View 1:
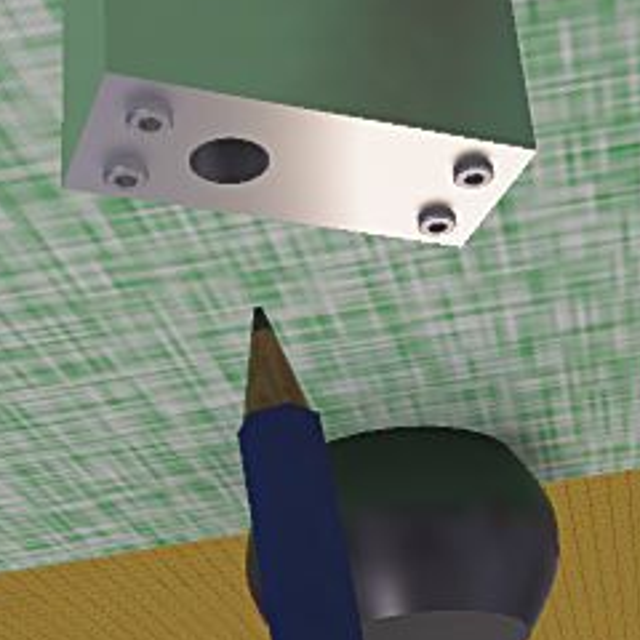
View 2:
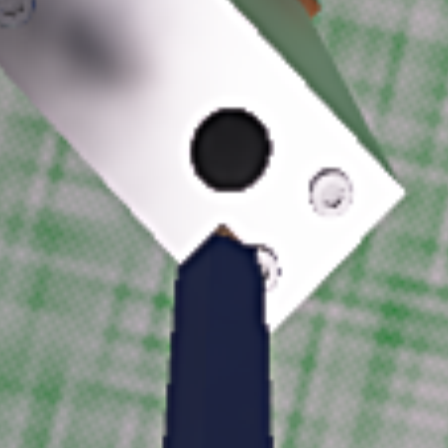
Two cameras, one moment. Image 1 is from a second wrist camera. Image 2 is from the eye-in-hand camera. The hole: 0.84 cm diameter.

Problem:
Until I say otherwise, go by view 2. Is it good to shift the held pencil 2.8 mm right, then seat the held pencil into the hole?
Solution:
Not yet. Swing the held pencil's rear end 6° right and 2° farther from the camera, pivoting on its leading end. Then make that move, and slide it straight in.
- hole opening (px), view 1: (229, 161)
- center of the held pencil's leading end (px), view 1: (258, 308)
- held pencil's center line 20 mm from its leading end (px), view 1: (290, 488)
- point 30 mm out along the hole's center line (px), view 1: (244, 417)
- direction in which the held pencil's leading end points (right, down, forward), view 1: [-0.24, -0.85, 0.47]
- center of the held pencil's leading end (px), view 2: (223, 227)
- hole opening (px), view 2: (231, 150)
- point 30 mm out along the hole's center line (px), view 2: (266, 259)
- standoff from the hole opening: 19.1 mm
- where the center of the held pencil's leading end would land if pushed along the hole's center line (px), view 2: (204, 159)
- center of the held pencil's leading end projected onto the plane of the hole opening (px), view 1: (248, 149)

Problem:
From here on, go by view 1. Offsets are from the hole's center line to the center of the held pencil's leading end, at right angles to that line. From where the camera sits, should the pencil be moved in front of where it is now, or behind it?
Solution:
behind

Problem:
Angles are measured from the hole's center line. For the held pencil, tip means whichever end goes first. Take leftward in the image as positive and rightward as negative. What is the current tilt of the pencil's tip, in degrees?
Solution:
5°
